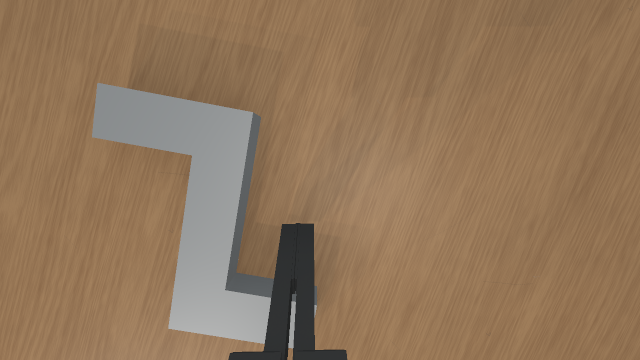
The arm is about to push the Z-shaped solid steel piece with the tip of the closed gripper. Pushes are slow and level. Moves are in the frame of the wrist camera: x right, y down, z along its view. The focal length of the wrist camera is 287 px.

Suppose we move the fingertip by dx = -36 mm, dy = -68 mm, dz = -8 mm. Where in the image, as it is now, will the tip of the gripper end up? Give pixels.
(230, 109)

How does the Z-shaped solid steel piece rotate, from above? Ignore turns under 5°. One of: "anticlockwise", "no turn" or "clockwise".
anticlockwise
